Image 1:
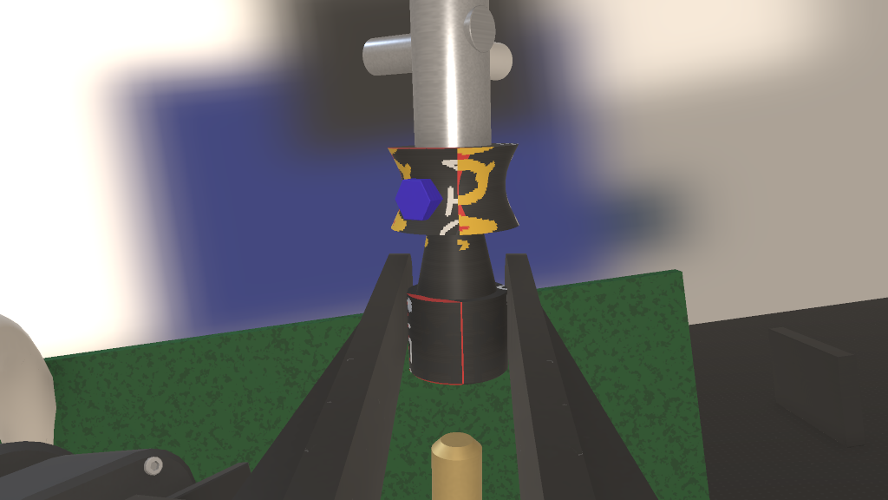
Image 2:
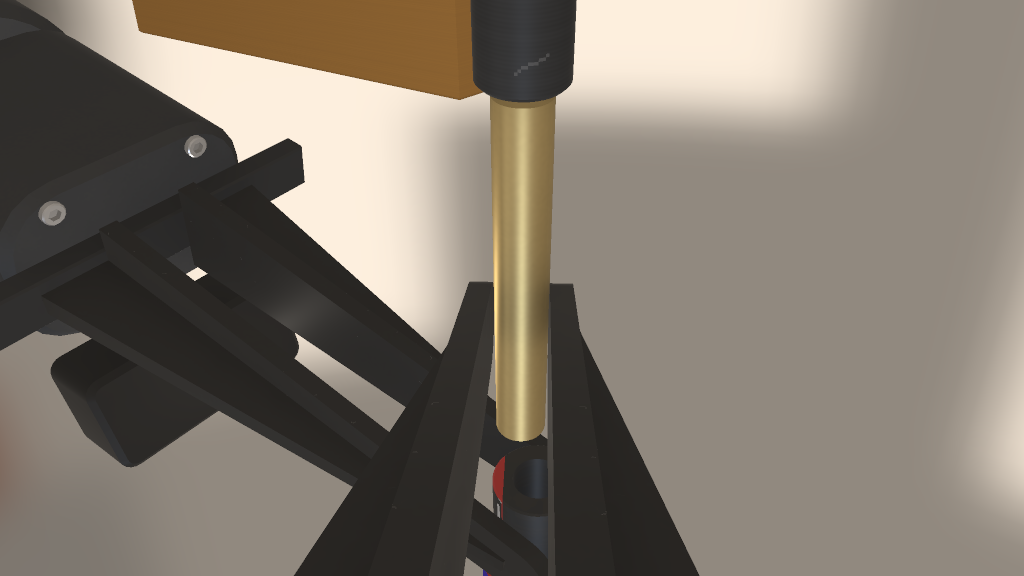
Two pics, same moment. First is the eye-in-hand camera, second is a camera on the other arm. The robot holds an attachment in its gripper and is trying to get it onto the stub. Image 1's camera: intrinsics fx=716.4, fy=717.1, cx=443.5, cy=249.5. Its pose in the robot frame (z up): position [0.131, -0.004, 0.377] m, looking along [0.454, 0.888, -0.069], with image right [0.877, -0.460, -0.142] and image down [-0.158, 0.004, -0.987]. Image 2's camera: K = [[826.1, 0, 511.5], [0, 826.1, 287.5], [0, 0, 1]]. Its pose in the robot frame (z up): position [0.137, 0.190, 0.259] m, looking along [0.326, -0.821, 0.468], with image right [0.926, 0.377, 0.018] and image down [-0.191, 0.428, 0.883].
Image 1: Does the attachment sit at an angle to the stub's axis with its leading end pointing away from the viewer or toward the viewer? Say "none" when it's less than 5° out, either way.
none
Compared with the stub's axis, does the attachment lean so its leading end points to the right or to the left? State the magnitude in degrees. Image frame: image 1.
1° right
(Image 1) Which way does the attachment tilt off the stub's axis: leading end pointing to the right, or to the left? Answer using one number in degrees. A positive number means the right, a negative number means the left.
+1
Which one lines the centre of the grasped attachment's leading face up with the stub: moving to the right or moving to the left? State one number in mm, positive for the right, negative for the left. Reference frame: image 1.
-0.3
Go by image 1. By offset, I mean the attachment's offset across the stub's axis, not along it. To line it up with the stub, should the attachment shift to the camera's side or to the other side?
the camera's side
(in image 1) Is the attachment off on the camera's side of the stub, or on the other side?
the other side
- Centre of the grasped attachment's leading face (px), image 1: (458, 367)
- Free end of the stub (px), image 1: (456, 439)
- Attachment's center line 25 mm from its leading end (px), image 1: (454, 204)
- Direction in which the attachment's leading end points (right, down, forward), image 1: [0.03, 0.98, 0.18]
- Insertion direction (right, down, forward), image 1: [0.01, 0.98, 0.20]
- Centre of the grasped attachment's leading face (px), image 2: (537, 478)
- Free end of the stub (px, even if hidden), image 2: (520, 428)
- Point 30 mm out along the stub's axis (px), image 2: (520, 539)
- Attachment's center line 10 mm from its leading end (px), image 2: (537, 516)
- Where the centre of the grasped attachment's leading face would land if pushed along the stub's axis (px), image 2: (538, 437)
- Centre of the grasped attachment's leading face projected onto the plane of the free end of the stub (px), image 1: (459, 429)
